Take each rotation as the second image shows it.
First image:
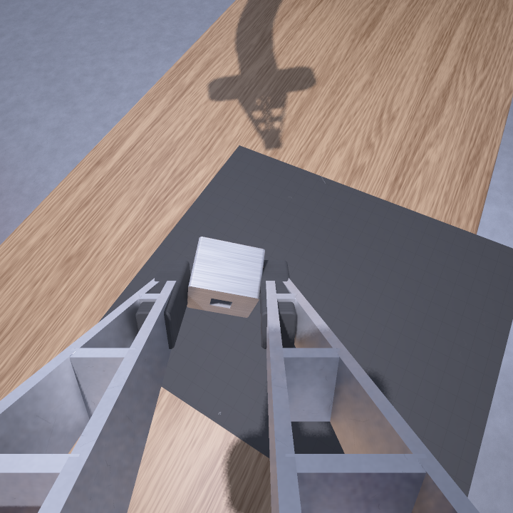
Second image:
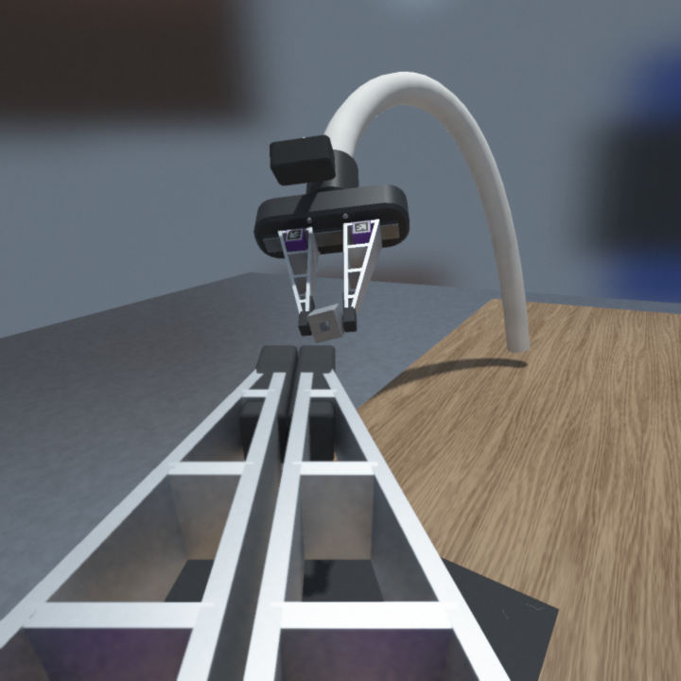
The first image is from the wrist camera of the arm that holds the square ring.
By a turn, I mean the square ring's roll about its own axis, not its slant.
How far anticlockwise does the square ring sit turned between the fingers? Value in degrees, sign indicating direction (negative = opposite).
11

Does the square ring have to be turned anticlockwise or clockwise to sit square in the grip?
Clockwise
